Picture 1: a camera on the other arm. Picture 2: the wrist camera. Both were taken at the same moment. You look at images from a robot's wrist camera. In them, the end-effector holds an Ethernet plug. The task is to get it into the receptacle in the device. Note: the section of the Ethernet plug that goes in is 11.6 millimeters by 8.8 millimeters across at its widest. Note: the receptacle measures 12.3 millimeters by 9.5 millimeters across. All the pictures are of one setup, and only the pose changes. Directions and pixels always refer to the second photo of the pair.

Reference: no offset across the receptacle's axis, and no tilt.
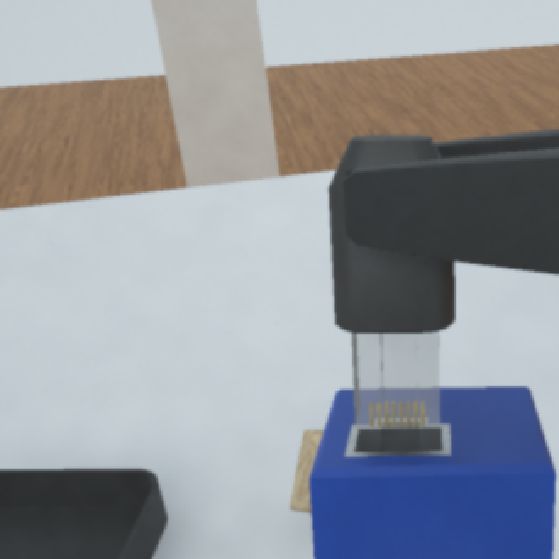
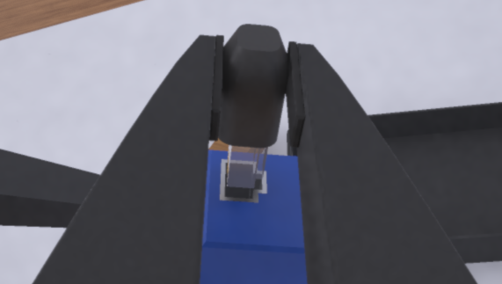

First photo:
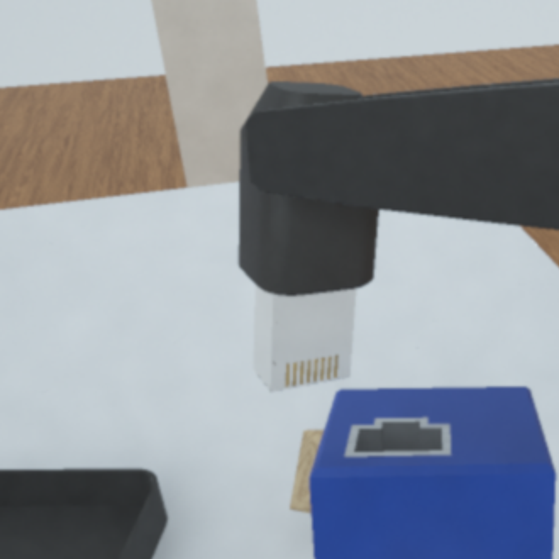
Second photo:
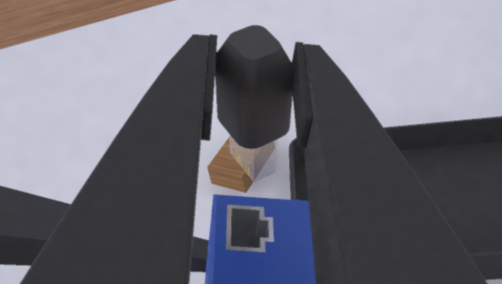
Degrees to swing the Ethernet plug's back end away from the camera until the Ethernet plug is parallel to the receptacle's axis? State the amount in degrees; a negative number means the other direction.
+7.3

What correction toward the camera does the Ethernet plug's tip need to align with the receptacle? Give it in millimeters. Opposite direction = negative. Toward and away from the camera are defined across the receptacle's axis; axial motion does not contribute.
+13.4

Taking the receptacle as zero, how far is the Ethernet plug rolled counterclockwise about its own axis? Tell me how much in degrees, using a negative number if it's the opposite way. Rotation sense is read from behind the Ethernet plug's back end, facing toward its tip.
+31.9

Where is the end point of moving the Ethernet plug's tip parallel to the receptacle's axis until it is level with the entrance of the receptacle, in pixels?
(248, 189)

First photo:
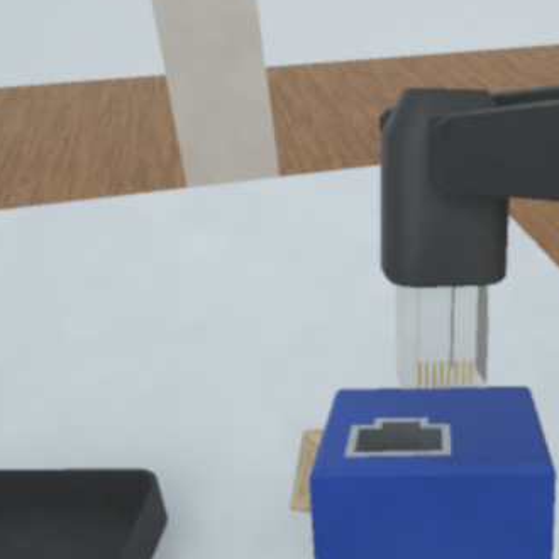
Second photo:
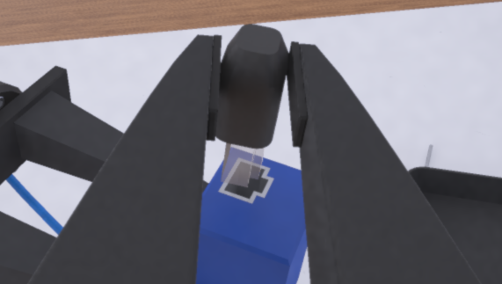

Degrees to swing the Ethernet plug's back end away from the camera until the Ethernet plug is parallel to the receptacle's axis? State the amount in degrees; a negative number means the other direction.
+1.9

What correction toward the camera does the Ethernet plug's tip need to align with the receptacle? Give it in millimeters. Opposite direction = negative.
-5.5

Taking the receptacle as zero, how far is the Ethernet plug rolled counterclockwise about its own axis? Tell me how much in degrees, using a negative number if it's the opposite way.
+10.6

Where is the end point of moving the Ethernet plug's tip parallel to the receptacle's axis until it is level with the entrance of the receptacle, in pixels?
(235, 193)

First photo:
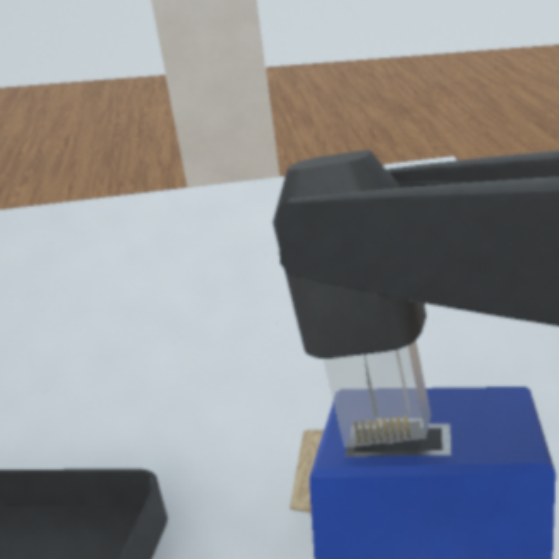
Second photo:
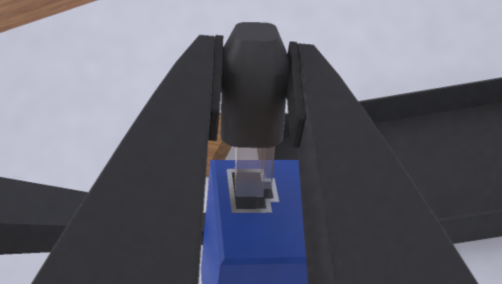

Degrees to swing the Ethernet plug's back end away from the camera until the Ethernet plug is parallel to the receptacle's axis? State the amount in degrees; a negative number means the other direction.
-8.4

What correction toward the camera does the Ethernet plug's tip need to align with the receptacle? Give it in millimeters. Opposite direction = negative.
+1.5

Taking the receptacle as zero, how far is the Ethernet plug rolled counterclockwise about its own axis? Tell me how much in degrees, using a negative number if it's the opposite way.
-6.1

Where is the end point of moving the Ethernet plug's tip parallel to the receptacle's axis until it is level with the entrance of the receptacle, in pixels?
(248, 185)

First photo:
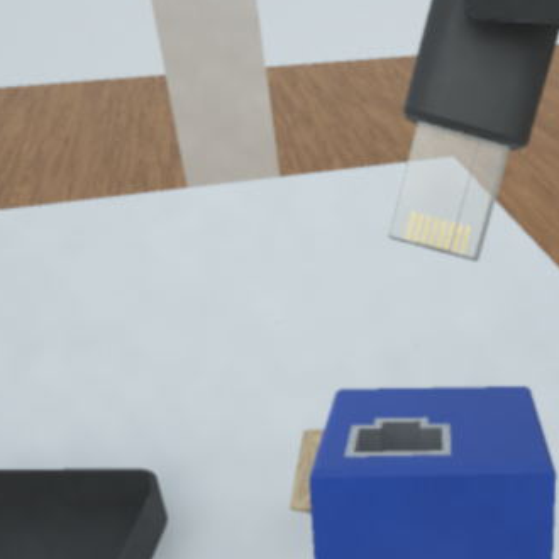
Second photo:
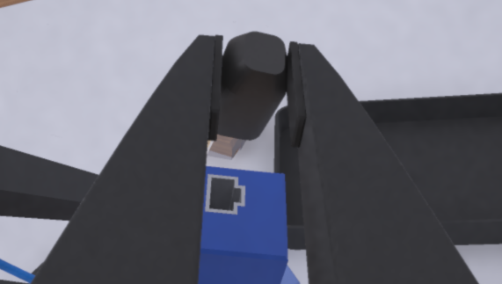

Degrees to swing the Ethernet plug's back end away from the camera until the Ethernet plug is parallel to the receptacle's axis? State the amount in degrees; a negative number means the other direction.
+15.1

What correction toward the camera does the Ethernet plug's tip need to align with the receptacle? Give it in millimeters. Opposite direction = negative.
-5.3

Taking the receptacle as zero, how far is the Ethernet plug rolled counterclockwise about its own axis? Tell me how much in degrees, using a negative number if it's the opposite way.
+0.5

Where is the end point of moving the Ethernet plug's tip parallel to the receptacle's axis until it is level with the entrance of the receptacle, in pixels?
(210, 206)

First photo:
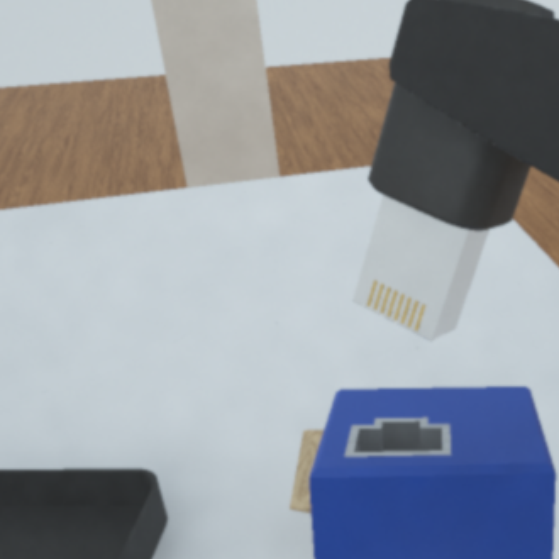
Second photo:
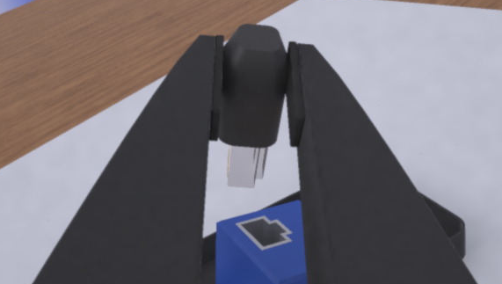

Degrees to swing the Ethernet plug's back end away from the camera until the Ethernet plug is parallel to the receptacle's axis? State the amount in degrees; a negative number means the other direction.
+17.7

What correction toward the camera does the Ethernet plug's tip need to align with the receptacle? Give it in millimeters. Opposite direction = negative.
-5.6

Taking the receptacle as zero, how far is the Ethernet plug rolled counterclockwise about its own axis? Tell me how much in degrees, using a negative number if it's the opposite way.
-28.0

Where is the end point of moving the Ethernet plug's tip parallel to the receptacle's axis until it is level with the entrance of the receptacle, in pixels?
(238, 242)
